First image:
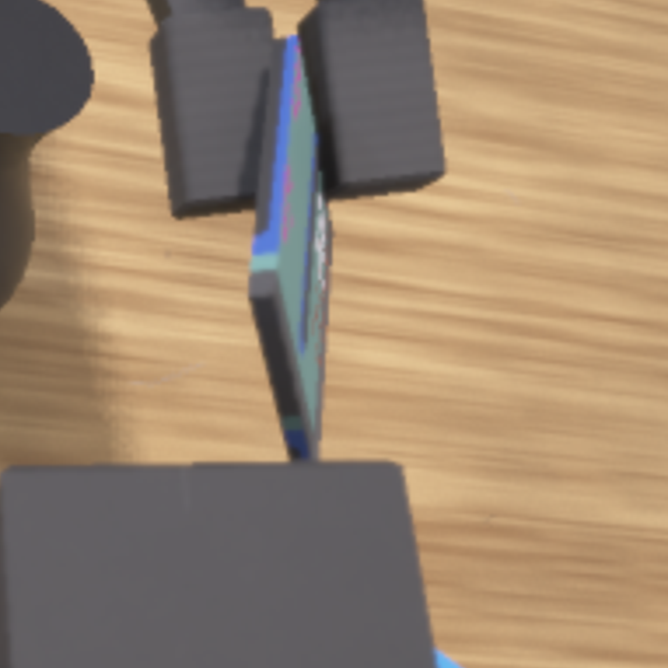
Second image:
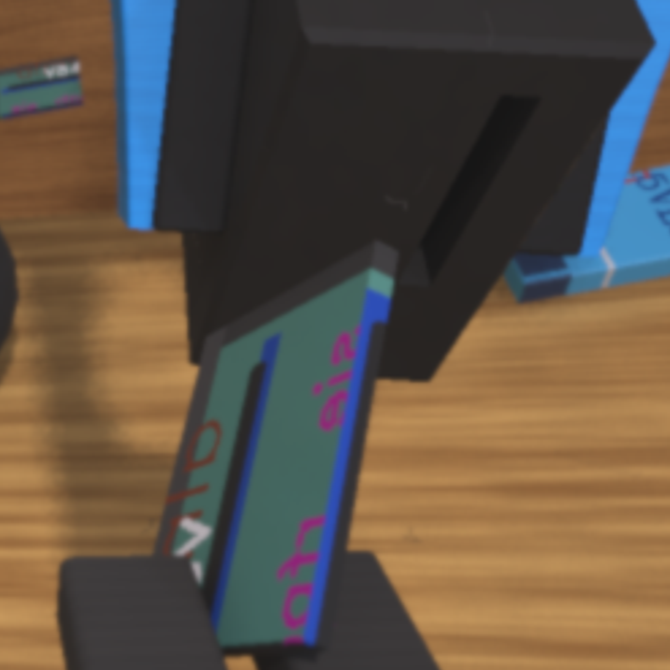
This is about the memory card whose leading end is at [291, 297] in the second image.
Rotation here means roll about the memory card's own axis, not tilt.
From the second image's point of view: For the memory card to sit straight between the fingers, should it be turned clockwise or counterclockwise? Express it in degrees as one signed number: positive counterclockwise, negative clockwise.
+19
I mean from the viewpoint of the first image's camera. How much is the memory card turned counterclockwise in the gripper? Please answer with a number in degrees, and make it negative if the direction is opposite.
+19
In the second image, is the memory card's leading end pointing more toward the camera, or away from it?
Away
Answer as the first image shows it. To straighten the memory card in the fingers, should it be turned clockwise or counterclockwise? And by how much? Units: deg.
Clockwise, 19°
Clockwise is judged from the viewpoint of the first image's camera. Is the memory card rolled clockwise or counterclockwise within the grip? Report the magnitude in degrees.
Counterclockwise, 19°
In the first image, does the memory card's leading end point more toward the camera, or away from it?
Toward
